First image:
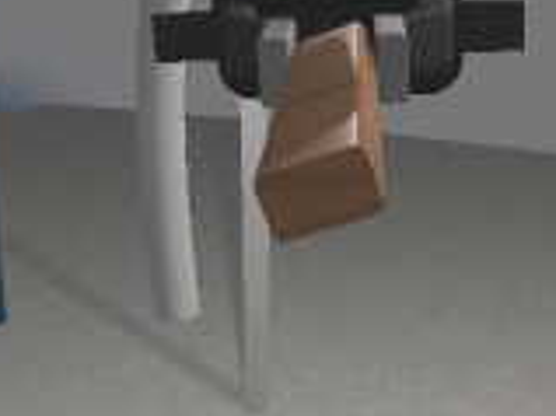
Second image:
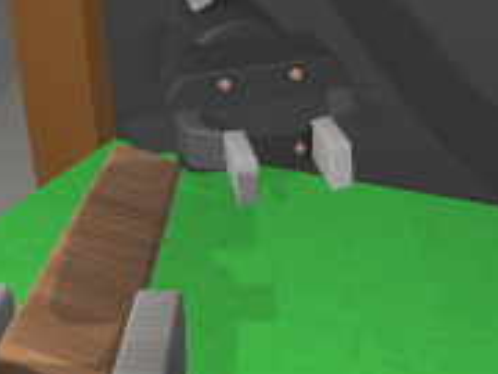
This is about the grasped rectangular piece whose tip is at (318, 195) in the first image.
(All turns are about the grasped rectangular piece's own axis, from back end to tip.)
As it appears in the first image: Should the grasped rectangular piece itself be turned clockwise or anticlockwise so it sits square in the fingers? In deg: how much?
17.4 degrees clockwise

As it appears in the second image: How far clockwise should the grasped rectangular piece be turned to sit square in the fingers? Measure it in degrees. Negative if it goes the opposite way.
-17.4
